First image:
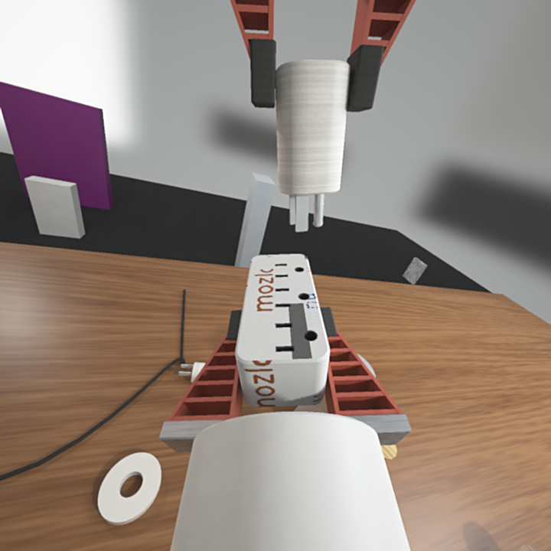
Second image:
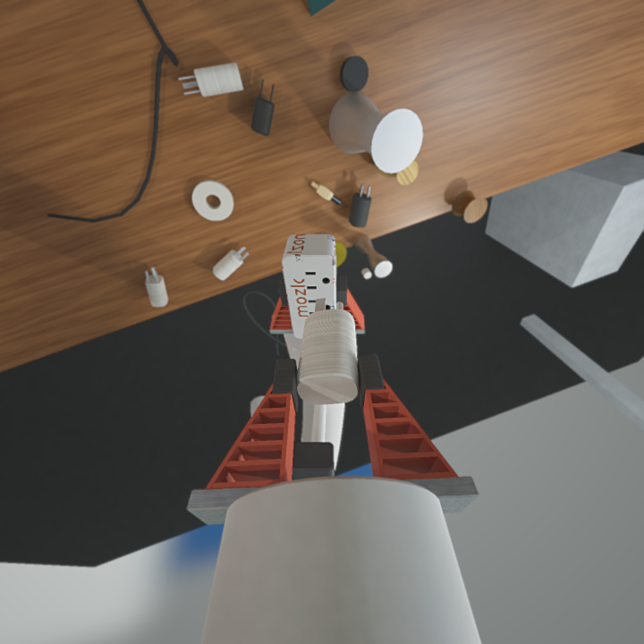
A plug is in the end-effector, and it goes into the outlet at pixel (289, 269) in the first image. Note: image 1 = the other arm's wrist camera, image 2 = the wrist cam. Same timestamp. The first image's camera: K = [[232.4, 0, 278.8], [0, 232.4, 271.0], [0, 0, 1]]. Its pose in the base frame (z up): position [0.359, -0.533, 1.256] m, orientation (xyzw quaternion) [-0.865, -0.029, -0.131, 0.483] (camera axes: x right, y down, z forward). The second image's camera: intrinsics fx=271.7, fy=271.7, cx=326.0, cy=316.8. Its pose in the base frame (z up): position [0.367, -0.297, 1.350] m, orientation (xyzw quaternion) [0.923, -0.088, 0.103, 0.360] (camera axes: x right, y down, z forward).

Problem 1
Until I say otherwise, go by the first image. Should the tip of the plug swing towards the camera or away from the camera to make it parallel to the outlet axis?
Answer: away
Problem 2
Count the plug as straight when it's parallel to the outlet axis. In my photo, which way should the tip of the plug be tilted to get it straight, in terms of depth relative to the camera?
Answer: Away from the camera
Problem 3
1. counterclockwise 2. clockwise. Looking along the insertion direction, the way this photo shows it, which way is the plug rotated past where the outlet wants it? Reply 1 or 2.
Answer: 1
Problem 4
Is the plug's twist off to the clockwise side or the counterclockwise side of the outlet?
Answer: counterclockwise
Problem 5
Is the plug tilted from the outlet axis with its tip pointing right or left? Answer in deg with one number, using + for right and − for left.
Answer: 0
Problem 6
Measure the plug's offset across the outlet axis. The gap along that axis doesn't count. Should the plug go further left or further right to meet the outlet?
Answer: left
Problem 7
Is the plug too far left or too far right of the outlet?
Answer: right
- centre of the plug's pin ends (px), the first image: (307, 226)
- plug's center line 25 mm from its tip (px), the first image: (308, 177)
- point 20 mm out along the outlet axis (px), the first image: (289, 239)
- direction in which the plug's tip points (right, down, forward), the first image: [0.03, 0.87, 0.48]
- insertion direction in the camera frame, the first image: [0.03, 0.84, 0.54]
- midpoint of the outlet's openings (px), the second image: (318, 280)
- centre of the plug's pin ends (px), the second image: (330, 305)
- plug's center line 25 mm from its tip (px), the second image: (329, 331)
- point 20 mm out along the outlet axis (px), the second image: (316, 298)
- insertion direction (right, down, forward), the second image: [0.03, -0.69, 0.73]
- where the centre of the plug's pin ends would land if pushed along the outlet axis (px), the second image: (331, 280)
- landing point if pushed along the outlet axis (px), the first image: (305, 269)
